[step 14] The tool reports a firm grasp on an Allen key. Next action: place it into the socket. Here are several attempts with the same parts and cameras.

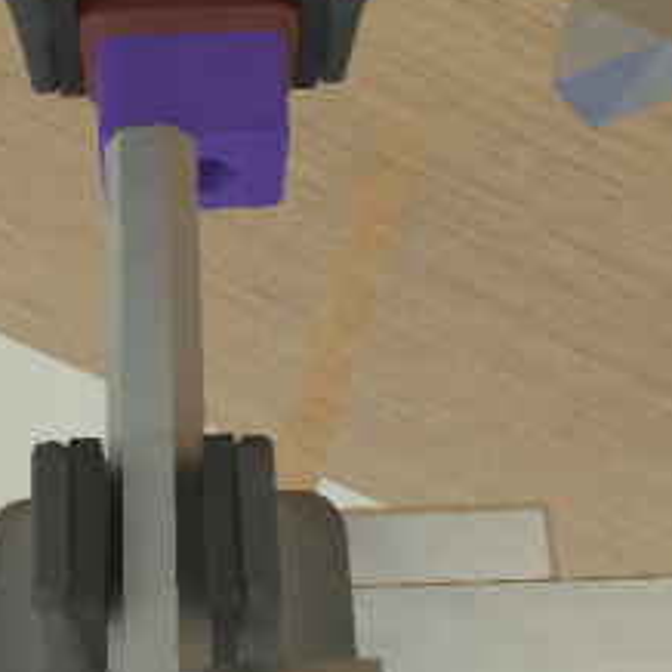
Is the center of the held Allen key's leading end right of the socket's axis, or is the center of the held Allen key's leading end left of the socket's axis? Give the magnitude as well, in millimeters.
3.3 mm left
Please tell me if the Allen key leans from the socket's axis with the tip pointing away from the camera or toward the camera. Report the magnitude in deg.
2° toward
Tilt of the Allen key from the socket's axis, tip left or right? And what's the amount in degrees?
1° right
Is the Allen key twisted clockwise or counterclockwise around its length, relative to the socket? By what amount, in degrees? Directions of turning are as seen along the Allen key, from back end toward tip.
9° counterclockwise
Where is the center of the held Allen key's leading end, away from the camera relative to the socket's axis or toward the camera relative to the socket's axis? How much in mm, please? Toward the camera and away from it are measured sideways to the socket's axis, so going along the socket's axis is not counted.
9.7 mm toward
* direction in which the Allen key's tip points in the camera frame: [-0.01, -0.90, 0.45]

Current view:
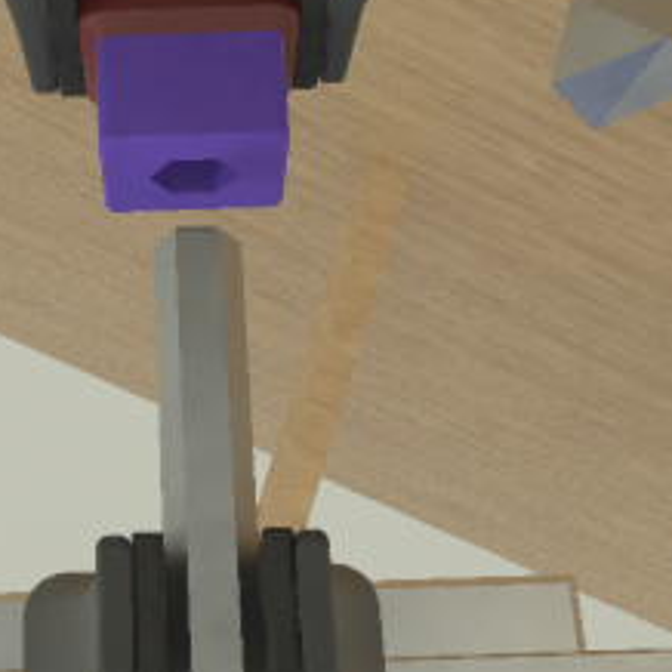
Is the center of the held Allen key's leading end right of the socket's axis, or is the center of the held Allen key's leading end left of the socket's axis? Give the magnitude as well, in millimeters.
0.0 mm
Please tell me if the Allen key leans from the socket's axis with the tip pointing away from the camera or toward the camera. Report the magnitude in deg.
0°
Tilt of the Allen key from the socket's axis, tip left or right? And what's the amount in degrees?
0°
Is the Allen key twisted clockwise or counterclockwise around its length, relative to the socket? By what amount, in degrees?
0°
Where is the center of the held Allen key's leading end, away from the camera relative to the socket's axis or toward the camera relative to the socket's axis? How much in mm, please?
0.0 mm
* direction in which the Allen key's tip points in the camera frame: [-0.03, -0.88, 0.47]

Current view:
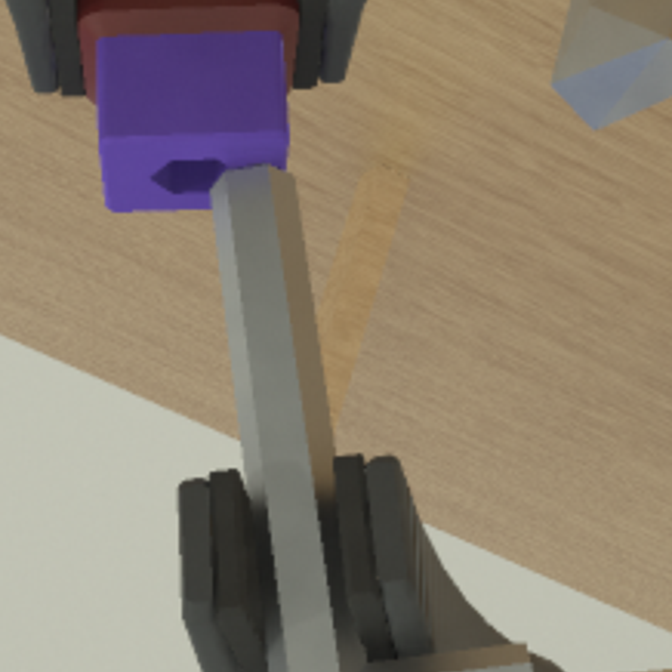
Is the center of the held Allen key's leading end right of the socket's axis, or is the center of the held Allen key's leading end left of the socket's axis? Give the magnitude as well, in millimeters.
4.7 mm right
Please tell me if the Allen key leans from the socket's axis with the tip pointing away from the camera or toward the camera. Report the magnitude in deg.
1° toward
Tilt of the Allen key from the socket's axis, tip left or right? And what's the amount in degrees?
4° left
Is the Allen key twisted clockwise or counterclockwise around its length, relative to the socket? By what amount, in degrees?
11° counterclockwise
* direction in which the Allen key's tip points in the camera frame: [-0.09, -0.88, 0.47]

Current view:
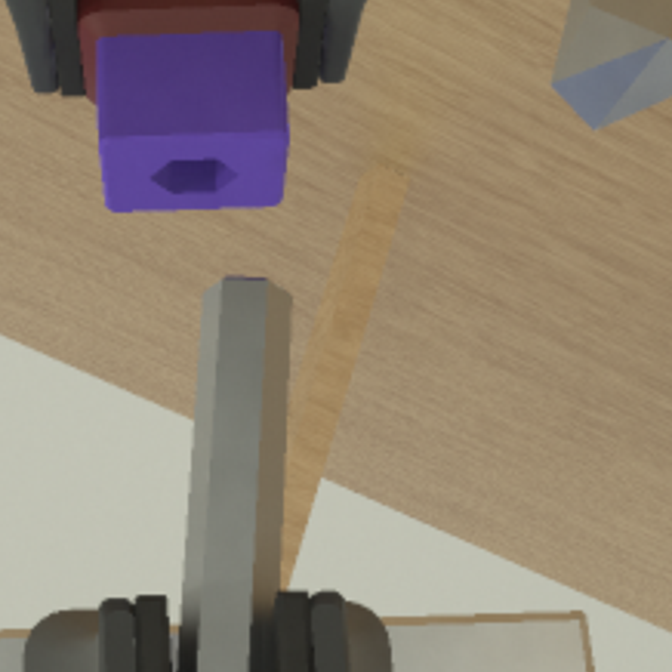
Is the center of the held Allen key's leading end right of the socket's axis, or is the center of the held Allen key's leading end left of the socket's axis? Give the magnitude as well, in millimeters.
3.8 mm right
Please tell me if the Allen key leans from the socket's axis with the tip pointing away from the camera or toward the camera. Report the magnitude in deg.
0°
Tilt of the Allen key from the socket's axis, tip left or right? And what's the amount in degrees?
6° right
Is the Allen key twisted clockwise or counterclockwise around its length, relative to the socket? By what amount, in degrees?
6° counterclockwise
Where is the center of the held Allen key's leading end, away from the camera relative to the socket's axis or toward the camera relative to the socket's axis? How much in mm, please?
0.6 mm toward
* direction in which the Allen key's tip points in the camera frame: [0.08, -0.88, 0.47]

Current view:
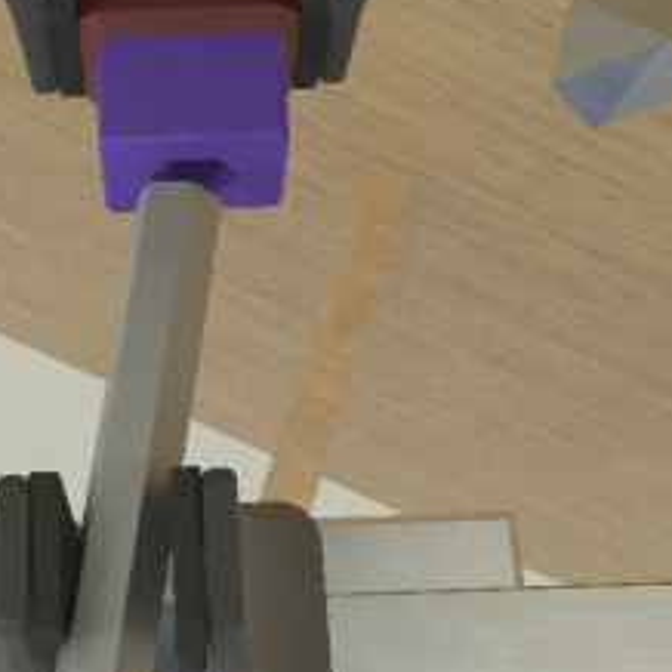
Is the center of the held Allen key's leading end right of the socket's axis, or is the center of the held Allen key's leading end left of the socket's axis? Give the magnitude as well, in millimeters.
1.1 mm left
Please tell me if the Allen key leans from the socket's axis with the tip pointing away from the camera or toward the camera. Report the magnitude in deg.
1° away
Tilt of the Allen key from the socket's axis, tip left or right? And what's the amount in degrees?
11° right
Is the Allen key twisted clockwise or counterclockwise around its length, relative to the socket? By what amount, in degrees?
14° counterclockwise
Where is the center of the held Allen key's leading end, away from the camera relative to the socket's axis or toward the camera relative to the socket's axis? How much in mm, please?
1.4 mm toward
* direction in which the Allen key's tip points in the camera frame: [0.16, -0.87, 0.47]

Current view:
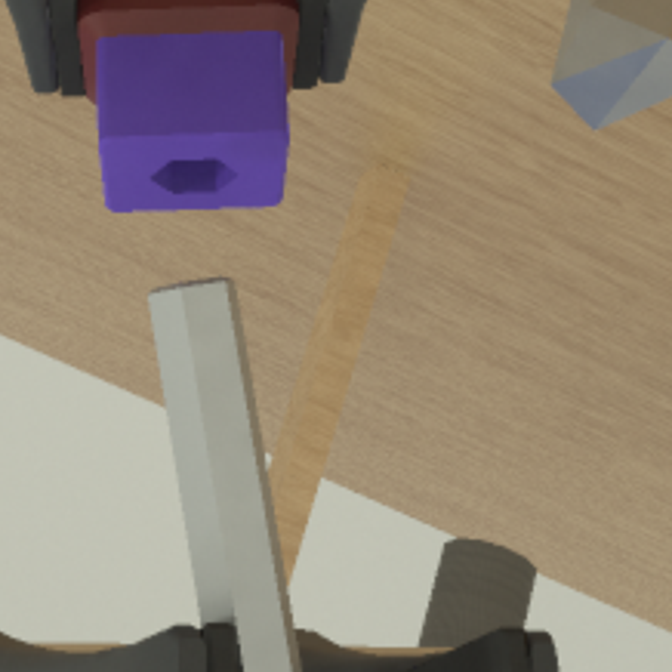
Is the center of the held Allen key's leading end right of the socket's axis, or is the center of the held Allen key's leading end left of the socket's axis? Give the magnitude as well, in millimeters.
0.6 mm left
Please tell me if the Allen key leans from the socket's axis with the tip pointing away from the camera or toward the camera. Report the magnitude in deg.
19° toward
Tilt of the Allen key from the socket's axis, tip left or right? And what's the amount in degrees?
7° left
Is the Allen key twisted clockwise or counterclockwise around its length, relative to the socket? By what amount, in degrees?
14° clockwise
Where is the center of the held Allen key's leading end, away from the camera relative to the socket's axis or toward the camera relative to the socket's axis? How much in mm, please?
4.7 mm toward
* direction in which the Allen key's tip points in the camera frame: [-0.16, -0.97, 0.17]

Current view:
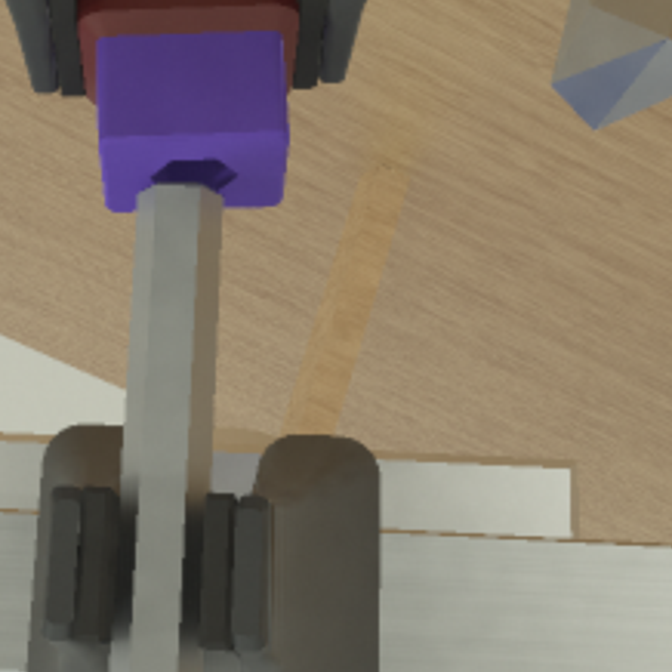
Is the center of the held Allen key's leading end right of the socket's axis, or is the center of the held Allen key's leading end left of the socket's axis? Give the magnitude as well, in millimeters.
1.2 mm left
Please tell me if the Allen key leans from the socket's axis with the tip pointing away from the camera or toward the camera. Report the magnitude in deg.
9° toward
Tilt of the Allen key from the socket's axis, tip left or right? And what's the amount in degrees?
5° right
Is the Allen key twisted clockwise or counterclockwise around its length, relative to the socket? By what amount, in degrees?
3° counterclockwise
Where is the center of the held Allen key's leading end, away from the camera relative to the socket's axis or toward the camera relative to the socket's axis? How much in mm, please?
1.0 mm away
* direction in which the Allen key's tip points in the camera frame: [0.06, -0.95, 0.32]

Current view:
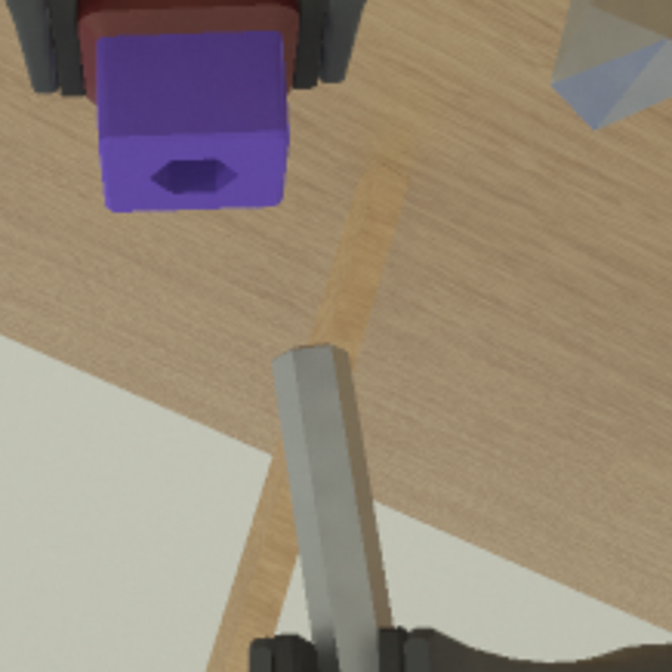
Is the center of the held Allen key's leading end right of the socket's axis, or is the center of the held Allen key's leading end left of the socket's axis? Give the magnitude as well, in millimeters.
9.0 mm right
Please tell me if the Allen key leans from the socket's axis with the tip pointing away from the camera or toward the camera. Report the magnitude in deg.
4° toward
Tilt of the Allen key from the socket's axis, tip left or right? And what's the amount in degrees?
4° left
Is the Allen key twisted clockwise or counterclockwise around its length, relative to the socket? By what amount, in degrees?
2° counterclockwise
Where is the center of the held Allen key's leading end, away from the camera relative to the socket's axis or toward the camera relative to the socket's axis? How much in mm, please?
22.2 mm away
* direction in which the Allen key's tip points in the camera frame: [-0.11, -0.90, 0.42]
